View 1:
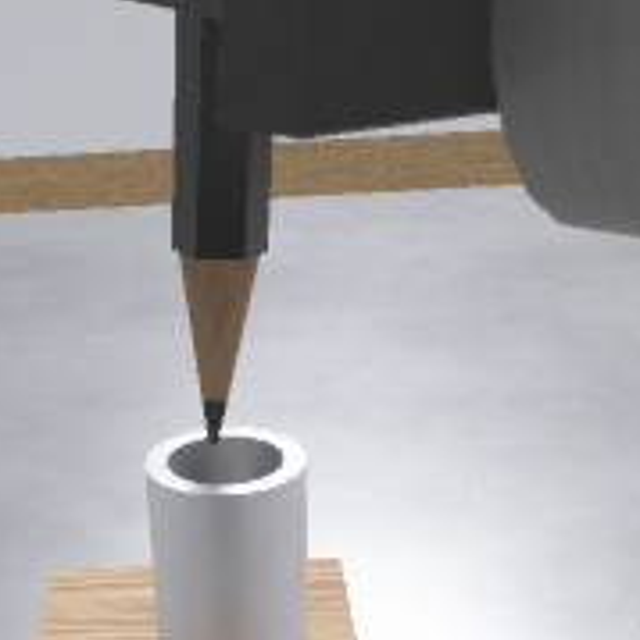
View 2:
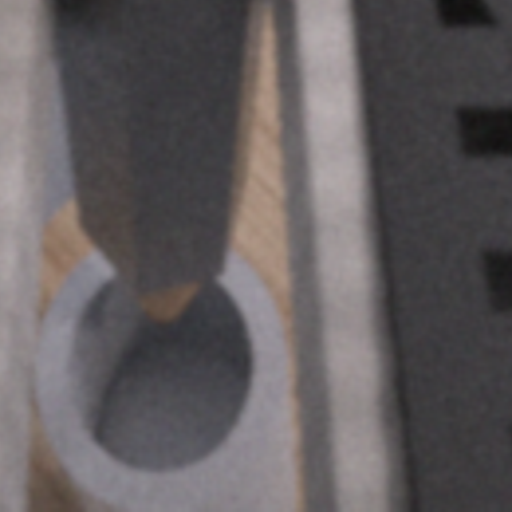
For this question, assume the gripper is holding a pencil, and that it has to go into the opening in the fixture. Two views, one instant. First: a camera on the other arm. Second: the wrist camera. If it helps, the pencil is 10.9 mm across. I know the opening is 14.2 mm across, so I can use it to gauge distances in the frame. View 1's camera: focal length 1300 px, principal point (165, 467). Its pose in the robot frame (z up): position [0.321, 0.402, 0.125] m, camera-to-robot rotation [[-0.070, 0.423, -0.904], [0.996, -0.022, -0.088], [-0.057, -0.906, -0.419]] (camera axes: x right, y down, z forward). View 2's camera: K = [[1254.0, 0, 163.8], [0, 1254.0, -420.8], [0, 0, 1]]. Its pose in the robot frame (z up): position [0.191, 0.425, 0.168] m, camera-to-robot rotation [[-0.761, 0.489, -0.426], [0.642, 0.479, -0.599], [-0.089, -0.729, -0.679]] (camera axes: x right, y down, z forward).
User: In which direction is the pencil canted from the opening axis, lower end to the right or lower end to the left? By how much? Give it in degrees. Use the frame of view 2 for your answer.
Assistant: 5° left
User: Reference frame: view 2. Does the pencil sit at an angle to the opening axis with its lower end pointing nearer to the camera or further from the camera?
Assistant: Further
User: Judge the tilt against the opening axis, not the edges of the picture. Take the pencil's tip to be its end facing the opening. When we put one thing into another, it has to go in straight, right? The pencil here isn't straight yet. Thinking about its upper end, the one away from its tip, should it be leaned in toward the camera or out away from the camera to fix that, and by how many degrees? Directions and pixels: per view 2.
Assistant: Out away from the camera, 2 degrees.
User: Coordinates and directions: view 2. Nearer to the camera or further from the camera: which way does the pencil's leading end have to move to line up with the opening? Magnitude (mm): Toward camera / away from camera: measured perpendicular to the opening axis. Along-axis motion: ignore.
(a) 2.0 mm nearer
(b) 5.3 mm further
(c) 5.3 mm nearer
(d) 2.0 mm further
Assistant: a
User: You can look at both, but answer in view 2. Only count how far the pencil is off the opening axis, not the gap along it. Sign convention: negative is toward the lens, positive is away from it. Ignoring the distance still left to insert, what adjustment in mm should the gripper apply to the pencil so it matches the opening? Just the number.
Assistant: -2.0
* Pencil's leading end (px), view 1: (213, 442)
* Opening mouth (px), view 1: (225, 459)
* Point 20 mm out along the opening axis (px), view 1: (218, 299)
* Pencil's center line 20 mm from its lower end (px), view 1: (218, 280)
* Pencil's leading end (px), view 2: (163, 321)
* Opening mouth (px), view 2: (160, 360)
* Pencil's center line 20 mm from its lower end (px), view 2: (163, 226)
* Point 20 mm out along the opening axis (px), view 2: (132, 265)
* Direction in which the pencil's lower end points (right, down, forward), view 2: [0.00, 0.72, 0.69]
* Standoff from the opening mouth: 1.5 mm
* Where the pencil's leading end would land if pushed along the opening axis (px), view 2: (165, 327)
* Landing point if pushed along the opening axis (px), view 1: (214, 453)
